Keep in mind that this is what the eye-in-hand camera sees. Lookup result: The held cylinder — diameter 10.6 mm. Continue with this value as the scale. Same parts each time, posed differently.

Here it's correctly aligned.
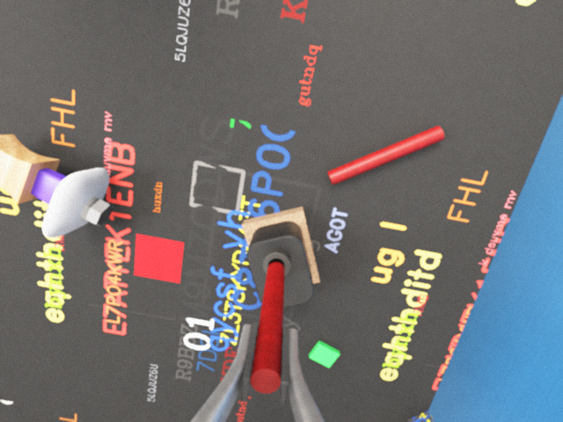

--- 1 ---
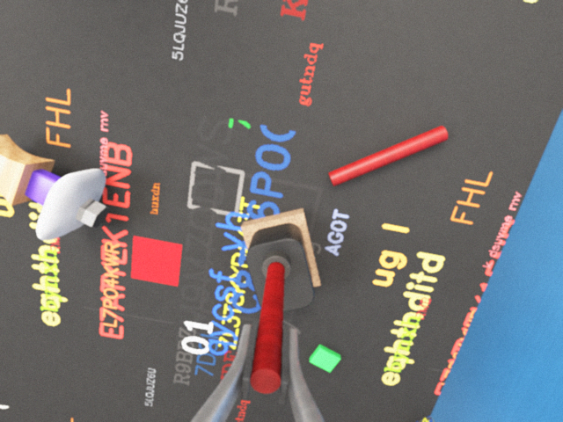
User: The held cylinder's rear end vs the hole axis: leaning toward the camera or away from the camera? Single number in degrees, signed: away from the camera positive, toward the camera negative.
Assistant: 0
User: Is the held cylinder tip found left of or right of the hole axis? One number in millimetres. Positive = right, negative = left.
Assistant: 0.0
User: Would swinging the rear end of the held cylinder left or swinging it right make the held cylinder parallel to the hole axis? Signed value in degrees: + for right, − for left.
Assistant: 0
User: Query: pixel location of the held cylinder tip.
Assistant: (276, 270)
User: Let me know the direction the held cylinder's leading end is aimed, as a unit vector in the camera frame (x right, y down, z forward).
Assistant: [0.03, -0.27, 0.96]

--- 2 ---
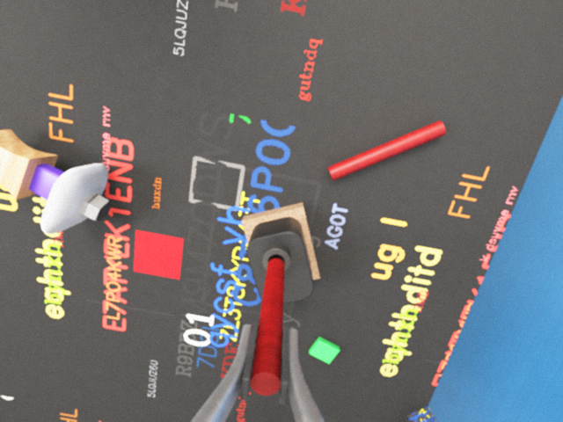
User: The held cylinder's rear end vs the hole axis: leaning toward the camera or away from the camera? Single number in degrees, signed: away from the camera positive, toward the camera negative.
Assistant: +2
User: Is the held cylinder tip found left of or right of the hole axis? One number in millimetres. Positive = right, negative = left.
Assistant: +0.1
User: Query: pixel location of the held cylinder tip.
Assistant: (276, 266)
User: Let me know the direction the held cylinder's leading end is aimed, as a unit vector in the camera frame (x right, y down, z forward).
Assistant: [0.03, -0.32, 0.95]

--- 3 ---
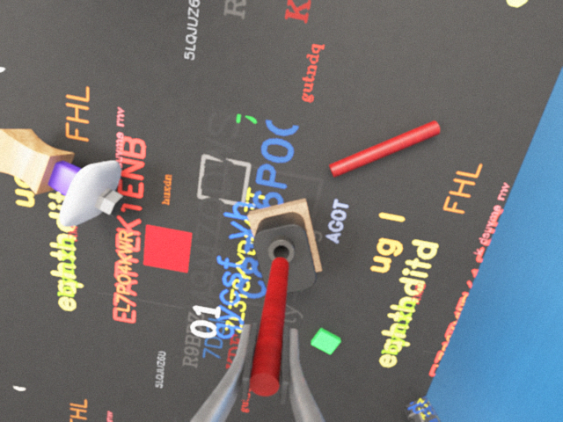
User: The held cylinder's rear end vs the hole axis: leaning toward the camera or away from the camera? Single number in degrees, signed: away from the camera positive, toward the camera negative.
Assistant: +4
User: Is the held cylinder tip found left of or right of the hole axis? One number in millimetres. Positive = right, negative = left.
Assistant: -0.1
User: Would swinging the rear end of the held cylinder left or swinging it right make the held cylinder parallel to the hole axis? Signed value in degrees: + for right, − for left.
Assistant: +2
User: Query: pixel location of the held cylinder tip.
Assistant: (280, 265)
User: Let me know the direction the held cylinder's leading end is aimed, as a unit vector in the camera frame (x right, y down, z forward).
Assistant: [0.07, -0.33, 0.94]
